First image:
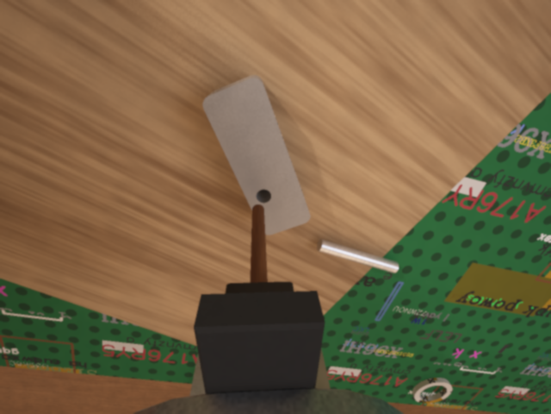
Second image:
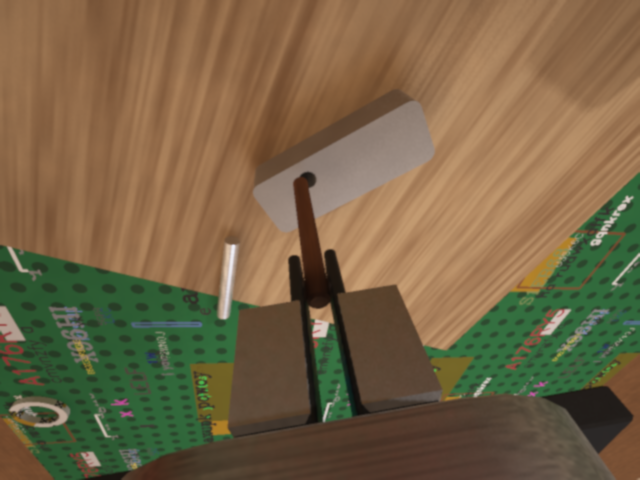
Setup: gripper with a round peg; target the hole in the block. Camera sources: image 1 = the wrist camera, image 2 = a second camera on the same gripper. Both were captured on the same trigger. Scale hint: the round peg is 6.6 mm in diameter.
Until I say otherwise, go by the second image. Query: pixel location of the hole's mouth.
[307, 180]

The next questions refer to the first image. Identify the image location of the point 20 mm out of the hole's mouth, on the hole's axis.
[264, 213]

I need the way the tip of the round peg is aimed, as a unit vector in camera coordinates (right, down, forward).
[-0.06, -0.48, 0.88]

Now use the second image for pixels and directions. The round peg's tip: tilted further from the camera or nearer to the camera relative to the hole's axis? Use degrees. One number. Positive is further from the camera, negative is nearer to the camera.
0

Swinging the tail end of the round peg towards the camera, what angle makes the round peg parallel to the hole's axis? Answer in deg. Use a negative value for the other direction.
0

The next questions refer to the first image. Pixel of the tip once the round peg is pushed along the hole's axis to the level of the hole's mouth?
[258, 202]

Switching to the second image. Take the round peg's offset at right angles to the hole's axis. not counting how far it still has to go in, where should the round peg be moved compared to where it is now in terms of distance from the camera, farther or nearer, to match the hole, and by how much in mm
farther, 3.3 mm

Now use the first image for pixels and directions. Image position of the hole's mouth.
[263, 196]

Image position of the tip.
[258, 208]

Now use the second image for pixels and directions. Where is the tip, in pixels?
[300, 182]

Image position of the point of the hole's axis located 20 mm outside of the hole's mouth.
[311, 200]

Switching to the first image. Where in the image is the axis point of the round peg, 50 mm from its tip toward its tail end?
[258, 269]

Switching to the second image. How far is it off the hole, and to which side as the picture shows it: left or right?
3.5 mm to the left

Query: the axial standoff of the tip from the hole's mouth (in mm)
8.1 mm

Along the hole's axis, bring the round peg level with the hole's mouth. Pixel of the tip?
[298, 175]

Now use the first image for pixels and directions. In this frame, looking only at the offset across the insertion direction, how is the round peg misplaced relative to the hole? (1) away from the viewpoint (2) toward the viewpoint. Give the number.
1

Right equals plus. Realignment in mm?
3.3 mm

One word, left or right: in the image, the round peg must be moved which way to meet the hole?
right
